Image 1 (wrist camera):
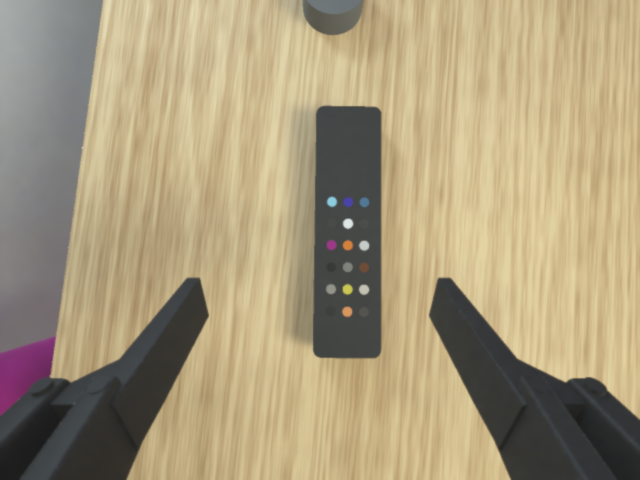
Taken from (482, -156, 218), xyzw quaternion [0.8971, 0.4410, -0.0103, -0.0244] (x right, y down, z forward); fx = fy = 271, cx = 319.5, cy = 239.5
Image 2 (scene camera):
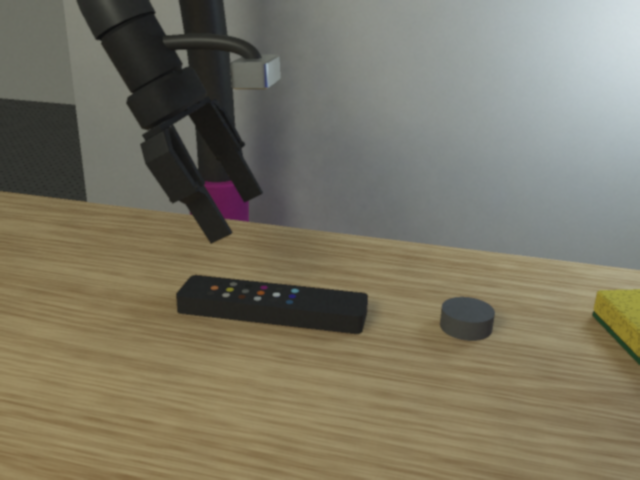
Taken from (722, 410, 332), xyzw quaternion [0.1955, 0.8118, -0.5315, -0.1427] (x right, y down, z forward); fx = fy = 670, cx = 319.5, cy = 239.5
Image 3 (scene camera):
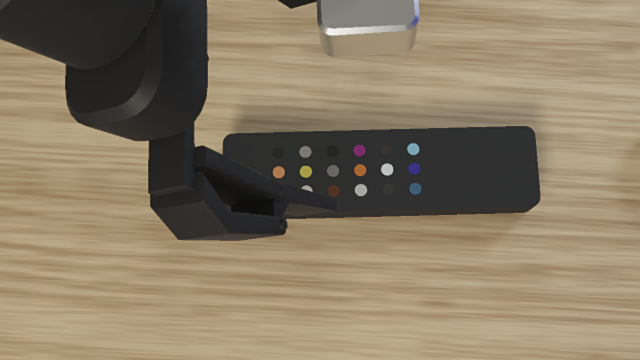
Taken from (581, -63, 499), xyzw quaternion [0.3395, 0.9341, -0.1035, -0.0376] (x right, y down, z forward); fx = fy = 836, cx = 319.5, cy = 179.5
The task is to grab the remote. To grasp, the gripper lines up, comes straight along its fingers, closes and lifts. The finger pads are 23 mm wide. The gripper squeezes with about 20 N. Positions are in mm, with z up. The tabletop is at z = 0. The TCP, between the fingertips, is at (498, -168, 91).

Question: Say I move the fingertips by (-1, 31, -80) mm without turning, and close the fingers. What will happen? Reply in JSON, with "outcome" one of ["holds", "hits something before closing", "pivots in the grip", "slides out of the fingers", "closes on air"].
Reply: {"outcome": "holds"}

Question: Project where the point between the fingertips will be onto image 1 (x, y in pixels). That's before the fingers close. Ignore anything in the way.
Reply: (350, 255)

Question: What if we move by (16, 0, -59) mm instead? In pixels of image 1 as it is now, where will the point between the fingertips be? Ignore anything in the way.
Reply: (333, 302)

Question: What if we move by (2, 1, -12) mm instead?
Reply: (323, 295)
